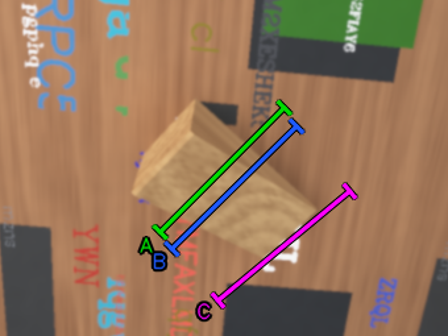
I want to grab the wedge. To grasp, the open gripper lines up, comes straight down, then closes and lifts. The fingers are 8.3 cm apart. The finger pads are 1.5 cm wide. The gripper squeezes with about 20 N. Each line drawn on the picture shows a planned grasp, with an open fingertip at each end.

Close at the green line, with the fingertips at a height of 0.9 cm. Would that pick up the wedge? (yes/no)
yes
